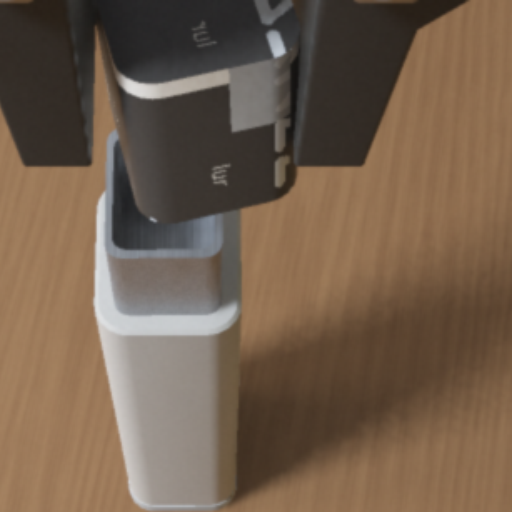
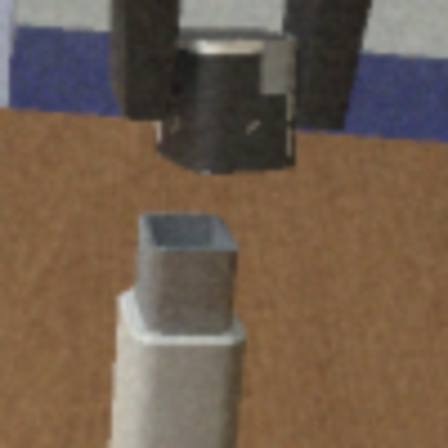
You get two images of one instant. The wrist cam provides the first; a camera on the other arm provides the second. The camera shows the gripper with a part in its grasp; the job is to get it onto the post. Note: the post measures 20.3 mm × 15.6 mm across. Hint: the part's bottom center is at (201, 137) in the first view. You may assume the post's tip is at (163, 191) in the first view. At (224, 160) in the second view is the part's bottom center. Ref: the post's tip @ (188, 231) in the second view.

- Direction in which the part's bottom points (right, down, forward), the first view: [0.06, 0.43, 0.90]
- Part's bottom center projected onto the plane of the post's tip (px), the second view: (218, 234)
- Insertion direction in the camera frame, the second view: [-0.08, 0.96, 0.26]

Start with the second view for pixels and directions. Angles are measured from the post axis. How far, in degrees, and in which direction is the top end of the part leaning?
4° to the left

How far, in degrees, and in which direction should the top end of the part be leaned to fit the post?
4° to the right

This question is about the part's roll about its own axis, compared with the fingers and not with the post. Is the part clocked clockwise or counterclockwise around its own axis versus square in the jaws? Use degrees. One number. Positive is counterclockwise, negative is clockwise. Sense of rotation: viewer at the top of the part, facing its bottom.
13
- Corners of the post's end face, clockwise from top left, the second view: (138, 212), (220, 214), (241, 251), (153, 250)
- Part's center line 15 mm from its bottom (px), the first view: (193, 43)

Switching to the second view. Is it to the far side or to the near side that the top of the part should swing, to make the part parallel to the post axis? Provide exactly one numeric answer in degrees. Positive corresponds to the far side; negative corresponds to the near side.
-6

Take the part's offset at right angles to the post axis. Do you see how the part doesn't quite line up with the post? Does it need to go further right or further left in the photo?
It needs to go further left.

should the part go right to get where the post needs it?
no

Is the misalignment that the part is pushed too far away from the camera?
No
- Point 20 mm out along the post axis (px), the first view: (156, 95)
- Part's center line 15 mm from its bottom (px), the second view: (225, 76)
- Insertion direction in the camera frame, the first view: [0.02, 0.33, 0.94]

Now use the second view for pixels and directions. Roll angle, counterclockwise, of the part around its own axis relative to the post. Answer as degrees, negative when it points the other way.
13

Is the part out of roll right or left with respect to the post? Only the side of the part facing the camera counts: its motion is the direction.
Right
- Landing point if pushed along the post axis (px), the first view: (202, 201)
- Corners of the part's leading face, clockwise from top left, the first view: (103, 82), (254, 48), (305, 195), (143, 232)
